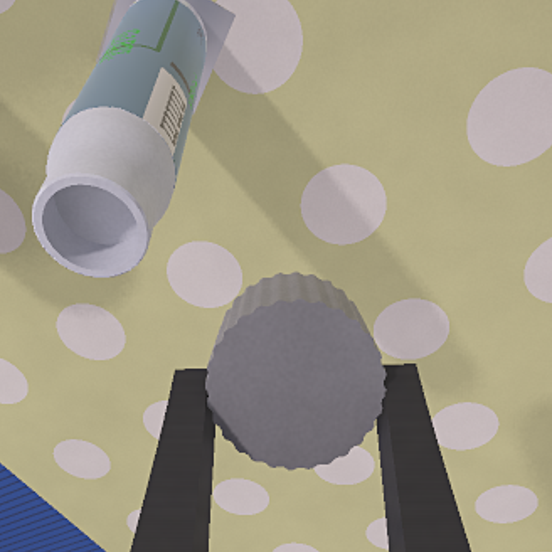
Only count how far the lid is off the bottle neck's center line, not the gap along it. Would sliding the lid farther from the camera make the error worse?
Yes

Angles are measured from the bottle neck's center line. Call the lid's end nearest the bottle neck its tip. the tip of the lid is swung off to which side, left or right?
right

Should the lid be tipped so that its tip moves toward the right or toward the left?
Its tip should move toward the left.

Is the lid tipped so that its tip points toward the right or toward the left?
Its tip points toward the right.

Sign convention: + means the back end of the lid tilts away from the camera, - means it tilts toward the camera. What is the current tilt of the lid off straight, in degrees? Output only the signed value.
-24

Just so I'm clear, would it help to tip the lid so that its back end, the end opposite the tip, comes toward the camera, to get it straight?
No

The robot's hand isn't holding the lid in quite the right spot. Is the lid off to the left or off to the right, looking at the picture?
It's off to the right.

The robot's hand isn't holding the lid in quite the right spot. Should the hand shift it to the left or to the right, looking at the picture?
It should shift it to the left.
